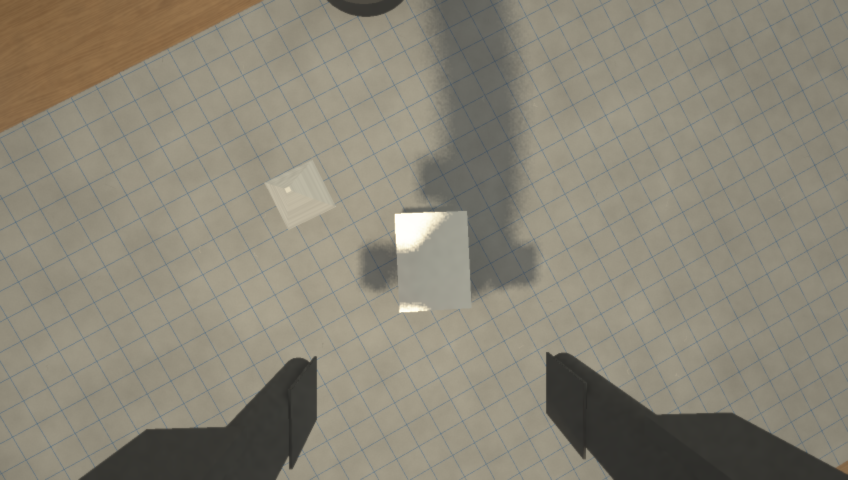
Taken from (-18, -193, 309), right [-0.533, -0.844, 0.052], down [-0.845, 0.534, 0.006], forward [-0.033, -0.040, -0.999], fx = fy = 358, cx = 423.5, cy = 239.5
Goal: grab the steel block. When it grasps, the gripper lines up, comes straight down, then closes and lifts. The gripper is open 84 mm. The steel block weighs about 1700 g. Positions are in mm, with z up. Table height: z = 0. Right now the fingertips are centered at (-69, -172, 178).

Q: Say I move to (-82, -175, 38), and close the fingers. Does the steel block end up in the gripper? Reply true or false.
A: false

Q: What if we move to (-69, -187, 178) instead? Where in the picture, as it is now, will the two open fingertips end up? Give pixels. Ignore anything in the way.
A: (351, 365) and (578, 360)

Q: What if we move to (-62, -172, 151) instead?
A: (323, 348) and (513, 344)

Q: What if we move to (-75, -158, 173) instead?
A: (296, 416) and (518, 409)

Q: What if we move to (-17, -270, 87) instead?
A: (441, 168) and (573, 169)
